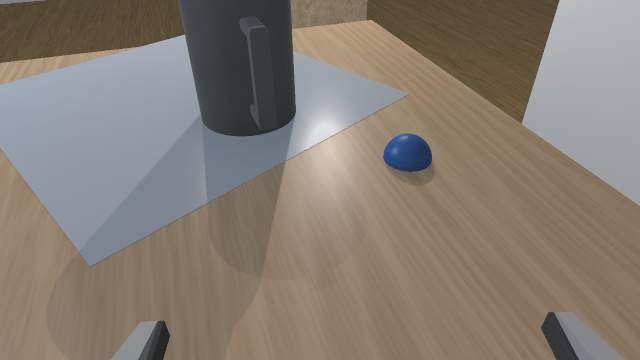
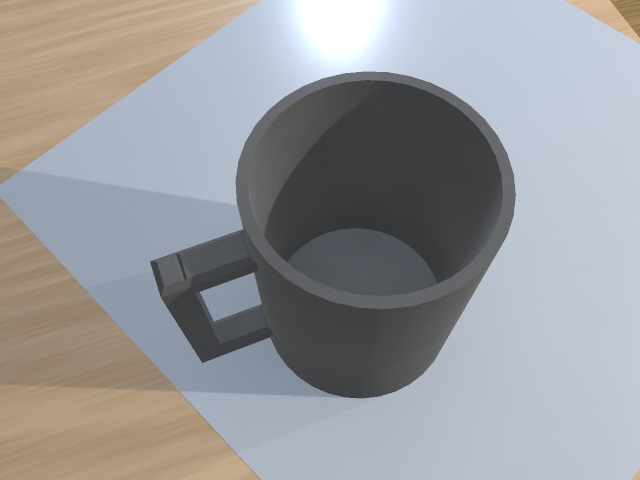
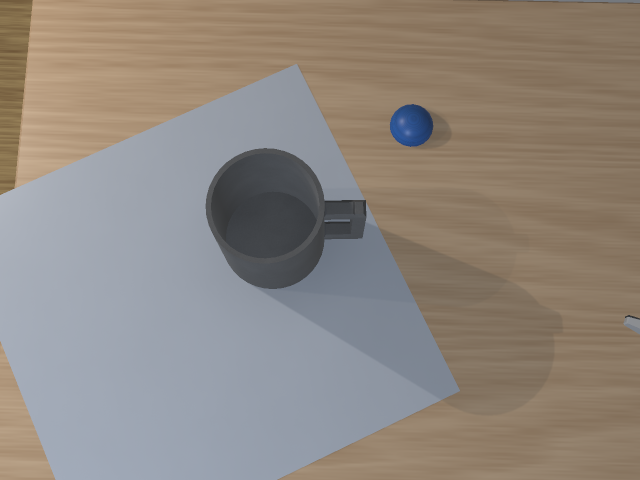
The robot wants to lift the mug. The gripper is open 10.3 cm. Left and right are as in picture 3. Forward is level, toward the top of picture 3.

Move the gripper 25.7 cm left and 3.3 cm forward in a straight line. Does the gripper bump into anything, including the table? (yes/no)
yes
